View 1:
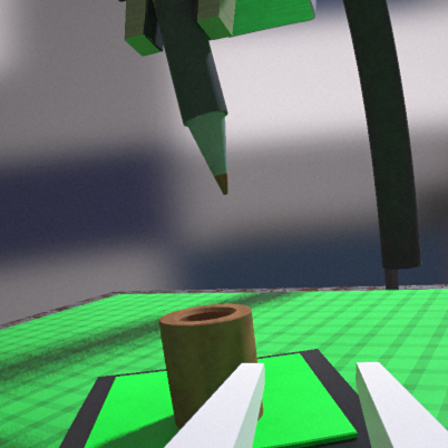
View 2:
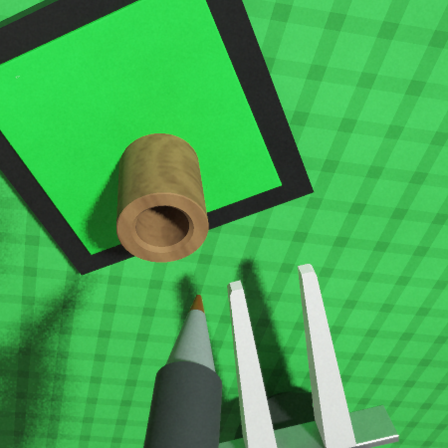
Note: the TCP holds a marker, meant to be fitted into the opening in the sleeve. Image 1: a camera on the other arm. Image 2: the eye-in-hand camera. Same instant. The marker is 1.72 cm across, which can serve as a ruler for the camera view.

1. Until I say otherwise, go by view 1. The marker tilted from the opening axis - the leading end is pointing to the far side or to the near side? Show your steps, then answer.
If it were straight, the marker would be seen about 91° from end-on
It's seen about 95° from end-on
Its back end leans 95 - 91 = 4° to the far side, so its leading end points to the near side
Answer: Near side

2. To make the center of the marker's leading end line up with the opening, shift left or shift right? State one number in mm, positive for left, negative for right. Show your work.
Leading end at (225, 194), opening at (204, 313)
Gap along the axis ≈ 41.7 mm
Pushed straight in, it lands at (238, 306)
Its miss has a component of 33.7 px right
Scale that way ≈ 2.72 px/mm
Offset = 33.7 / 2.72 = 12.4 mm
Answer: 12.4

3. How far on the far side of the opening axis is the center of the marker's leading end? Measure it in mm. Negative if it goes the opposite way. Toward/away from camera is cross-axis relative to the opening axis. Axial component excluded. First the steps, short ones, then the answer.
View 1: leading end at (225, 194), opening at (204, 313)
View 2: leading end at (198, 296), opening at (162, 229)
Let g be the gap along the axis, d the offset away from view 1's camera, and s the offset to the right in view 1
s ≈ 12.4 mm
In view 1 it looks 41.9 mm out along the axis: 0.98 g + 0.19 d - 0.01 s = 41.9
In view 2 it looks 20.3 mm out along the axis: 0.66 g - 0.7 d - 0.26 s = 20.3
Solving: g = 41.8 mm, d = 5.8 mm
Answer: 5.8
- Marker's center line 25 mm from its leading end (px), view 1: (208, 129)
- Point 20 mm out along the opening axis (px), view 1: (198, 258)
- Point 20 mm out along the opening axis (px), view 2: (164, 268)
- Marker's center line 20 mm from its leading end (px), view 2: (192, 352)
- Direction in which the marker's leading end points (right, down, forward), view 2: [0.14, -0.57, 0.81]
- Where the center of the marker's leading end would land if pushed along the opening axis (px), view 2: (188, 207)
